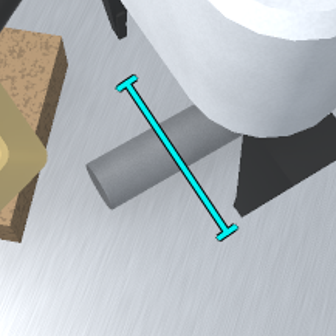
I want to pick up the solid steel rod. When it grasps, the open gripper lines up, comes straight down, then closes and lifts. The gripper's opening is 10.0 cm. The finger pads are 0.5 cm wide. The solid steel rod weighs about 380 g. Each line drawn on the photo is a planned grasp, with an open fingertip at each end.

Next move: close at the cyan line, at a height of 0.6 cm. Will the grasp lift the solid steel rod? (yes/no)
yes
